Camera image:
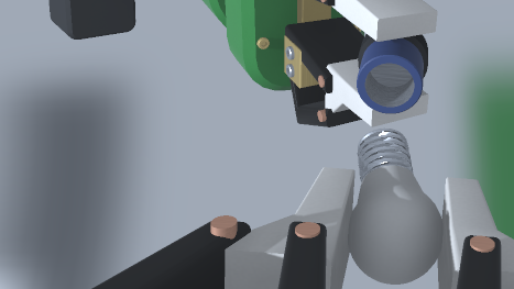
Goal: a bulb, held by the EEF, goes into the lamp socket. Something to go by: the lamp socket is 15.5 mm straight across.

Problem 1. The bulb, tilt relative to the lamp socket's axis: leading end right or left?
Left

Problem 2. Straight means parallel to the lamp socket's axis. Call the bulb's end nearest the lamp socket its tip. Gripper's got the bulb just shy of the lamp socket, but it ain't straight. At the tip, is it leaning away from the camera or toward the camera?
Toward

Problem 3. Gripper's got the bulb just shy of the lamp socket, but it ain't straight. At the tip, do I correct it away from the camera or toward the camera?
Away

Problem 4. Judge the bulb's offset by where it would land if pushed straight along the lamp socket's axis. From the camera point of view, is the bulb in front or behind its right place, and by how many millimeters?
Behind, 4.2 mm

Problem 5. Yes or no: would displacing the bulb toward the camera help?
Yes

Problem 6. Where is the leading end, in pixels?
[382, 145]

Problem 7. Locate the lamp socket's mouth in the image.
[389, 85]

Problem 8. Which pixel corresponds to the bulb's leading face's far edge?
[378, 162]

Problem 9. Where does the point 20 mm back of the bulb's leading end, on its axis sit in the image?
[391, 203]

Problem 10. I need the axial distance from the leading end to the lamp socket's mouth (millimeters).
27.6

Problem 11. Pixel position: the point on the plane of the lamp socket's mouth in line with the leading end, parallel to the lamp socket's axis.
[389, 97]

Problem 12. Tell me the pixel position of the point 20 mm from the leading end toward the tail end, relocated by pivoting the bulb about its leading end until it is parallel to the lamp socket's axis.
[375, 191]
